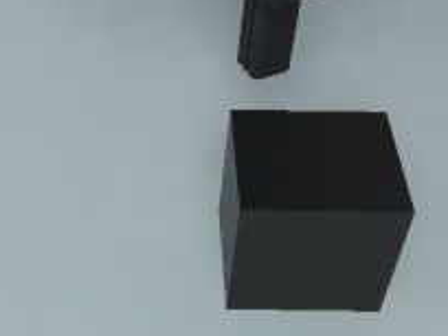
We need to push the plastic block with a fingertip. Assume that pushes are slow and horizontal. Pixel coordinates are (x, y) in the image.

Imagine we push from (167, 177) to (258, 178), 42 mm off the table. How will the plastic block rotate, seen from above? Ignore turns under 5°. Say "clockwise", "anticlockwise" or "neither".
neither
